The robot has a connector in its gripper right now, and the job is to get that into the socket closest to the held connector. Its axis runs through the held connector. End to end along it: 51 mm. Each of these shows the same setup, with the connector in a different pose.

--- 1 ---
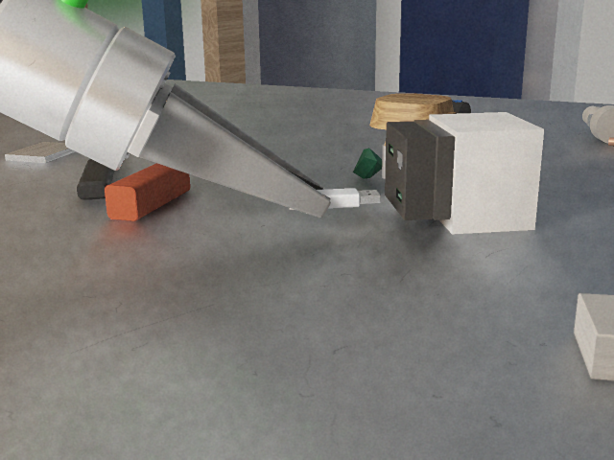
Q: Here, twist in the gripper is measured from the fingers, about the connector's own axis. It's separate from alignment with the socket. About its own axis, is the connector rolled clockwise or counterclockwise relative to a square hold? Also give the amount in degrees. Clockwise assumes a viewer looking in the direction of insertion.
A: 0°
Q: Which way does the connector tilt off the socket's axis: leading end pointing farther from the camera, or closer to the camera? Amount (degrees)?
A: 0°
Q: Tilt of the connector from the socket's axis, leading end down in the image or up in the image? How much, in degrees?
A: 0°
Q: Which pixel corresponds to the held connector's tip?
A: (378, 196)
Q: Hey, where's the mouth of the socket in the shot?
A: (398, 195)

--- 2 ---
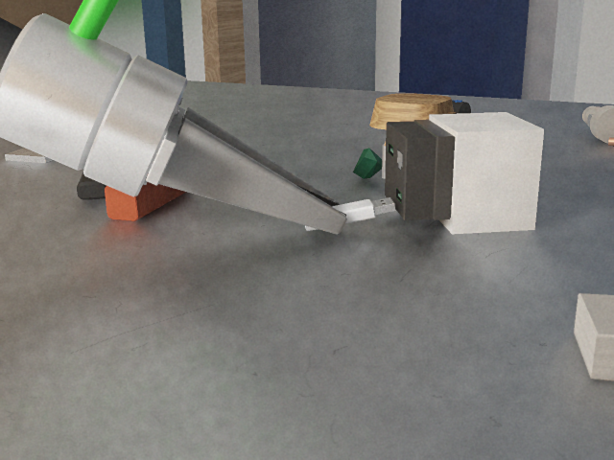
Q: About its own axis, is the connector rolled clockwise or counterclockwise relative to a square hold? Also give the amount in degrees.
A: 0°
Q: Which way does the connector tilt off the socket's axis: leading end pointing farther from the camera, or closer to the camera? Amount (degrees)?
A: closer, 3°
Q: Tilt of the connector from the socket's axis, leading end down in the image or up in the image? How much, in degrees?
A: up, 9°
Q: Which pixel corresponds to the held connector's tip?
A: (393, 203)
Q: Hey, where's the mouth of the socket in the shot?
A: (398, 195)
